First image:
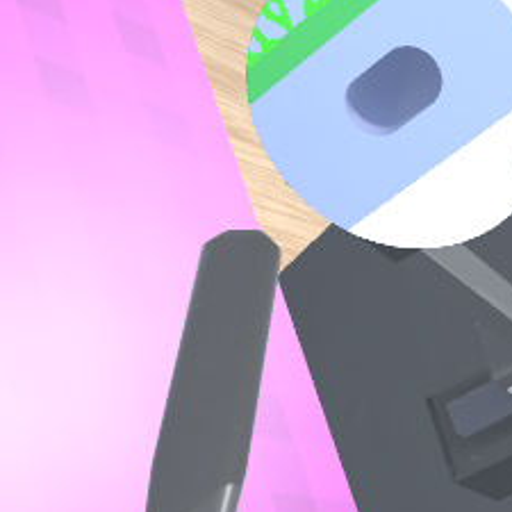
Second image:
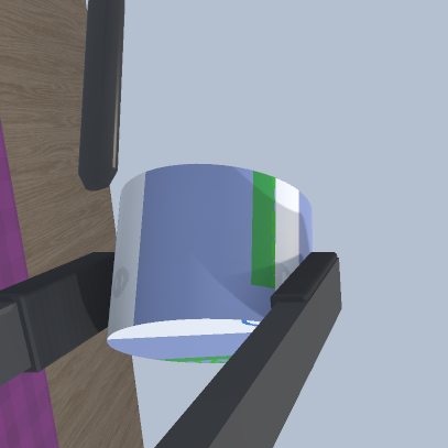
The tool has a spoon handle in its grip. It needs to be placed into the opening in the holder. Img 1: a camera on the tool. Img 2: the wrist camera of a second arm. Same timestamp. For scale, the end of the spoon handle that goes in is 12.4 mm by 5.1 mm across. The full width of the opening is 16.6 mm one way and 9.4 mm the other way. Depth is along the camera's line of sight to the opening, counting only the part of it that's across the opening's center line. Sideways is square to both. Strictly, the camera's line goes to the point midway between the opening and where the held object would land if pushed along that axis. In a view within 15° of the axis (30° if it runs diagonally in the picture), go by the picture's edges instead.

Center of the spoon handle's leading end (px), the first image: [244, 238]
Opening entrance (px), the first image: [393, 92]
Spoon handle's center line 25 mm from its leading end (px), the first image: [224, 338]
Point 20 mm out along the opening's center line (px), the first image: [375, 152]
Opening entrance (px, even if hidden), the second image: [227, 213]
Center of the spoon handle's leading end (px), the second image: [96, 187]
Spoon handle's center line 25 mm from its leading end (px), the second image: [101, 98]
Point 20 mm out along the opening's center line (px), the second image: [229, 147]
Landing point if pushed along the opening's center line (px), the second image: [94, 213]
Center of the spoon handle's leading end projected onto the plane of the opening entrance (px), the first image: [254, 215]
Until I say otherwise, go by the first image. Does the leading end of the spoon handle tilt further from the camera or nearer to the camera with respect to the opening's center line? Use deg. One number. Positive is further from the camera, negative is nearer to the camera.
-3
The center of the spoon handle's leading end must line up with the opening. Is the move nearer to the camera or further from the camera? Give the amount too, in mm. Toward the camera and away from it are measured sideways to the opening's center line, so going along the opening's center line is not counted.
Nearer, 29.7 mm
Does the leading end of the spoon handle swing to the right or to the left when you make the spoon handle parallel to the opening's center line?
Right
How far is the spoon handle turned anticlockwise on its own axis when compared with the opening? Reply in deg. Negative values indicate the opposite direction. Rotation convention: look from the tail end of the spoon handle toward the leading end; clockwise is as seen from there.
-35
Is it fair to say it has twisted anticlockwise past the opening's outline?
No
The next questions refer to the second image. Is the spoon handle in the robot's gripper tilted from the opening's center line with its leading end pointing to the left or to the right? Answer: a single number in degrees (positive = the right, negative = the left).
2
